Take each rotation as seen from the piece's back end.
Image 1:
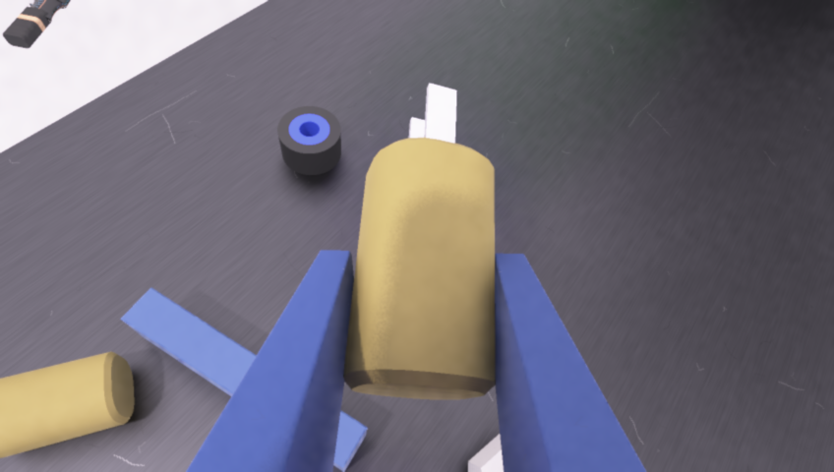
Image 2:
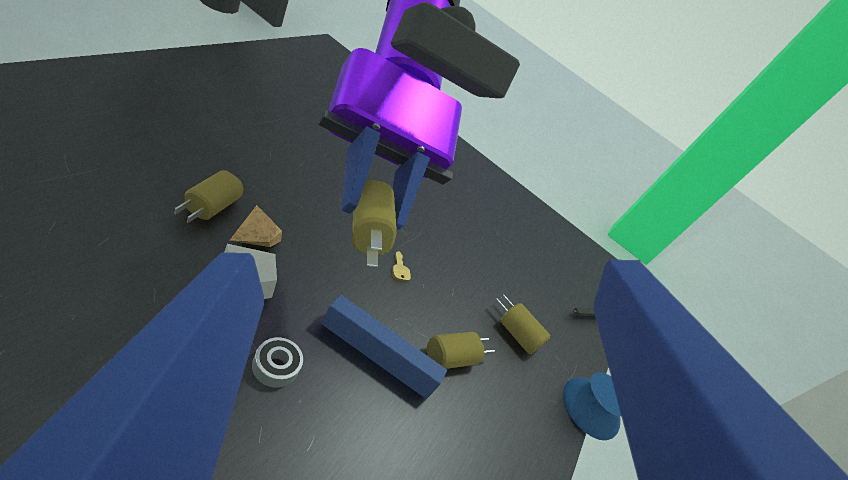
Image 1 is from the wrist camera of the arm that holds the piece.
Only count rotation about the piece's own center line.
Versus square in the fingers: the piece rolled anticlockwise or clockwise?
clockwise
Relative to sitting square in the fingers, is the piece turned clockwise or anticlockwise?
clockwise
